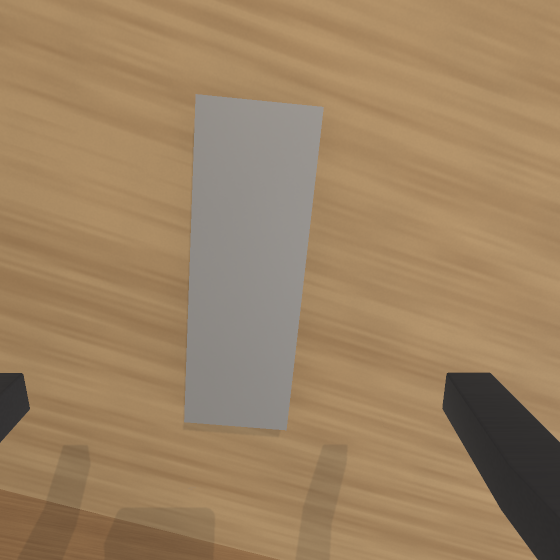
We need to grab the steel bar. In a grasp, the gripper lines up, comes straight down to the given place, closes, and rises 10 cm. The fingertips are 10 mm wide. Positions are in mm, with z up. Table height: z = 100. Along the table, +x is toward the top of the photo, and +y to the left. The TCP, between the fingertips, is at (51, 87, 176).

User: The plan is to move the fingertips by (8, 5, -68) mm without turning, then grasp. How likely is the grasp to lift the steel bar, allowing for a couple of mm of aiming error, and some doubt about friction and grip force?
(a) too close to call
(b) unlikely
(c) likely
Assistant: c
